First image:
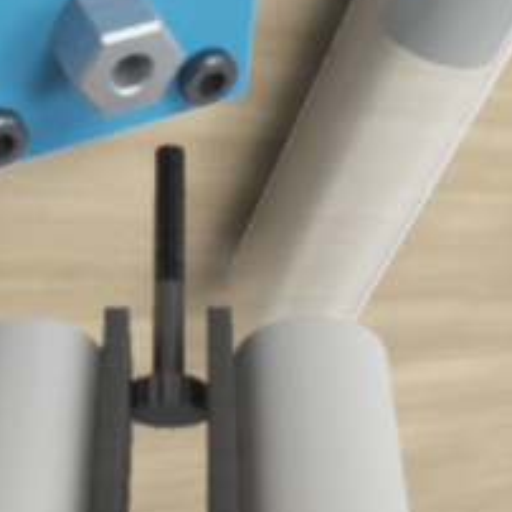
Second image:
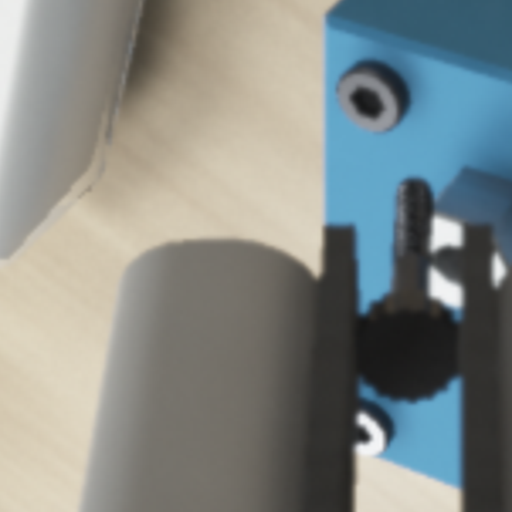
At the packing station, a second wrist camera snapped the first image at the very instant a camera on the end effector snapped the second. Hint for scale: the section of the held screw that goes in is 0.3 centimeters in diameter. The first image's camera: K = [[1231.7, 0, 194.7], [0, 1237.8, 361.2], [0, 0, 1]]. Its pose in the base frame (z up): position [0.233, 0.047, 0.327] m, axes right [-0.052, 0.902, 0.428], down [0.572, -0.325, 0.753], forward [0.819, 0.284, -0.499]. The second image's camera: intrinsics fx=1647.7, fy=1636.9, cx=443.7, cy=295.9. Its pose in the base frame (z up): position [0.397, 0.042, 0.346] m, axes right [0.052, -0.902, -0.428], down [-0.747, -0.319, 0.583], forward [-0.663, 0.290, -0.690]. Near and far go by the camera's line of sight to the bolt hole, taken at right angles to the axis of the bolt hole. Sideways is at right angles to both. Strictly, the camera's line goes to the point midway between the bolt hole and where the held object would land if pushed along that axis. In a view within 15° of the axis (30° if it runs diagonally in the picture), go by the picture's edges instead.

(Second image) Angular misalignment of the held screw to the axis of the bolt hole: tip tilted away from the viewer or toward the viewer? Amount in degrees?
away, 24°
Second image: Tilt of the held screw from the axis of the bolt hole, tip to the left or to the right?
left
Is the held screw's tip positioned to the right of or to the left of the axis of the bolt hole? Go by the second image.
left
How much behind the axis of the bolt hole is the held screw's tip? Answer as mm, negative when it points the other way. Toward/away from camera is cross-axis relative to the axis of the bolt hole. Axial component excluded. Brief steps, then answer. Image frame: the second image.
The second image: tip at [414, 192], bolt hole at [455, 265]
The first image: tip at [170, 150], bolt hole at [132, 73]
Let g be the gap along the axis, d the offset away from the second image's camera, and s the offset to the right in the second image
s ≈ -6.2 mm
In the second image it looks -2.7 mm out along the axis: 0.71 g + 0.7 d + 0.02 s = -2.7
In the first image it looks 7.8 mm out along the axis: 0.74 g - 0.43 d - 0.52 s = 7.8
Solving: g = 2.5 mm, d = -6.3 mm
Final answer: -6.3
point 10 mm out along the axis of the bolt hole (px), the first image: [179, 149]
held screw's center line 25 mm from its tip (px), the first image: [168, 403]
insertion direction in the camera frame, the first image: [-0.43, -0.75, 0.50]
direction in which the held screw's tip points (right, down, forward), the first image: [0.00, -0.93, 0.36]
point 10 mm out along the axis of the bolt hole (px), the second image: [401, 338]
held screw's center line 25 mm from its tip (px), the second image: [408, 347]
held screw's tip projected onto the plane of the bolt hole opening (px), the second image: [429, 175]
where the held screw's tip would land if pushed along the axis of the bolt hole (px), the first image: [158, 132]
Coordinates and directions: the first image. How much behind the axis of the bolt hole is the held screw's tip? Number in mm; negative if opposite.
8.8
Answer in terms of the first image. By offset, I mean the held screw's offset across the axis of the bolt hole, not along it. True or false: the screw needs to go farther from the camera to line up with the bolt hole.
False
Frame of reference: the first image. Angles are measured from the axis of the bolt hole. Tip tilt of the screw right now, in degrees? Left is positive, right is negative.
-28°
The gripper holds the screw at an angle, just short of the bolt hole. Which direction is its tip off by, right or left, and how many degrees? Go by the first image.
Right, 28 degrees
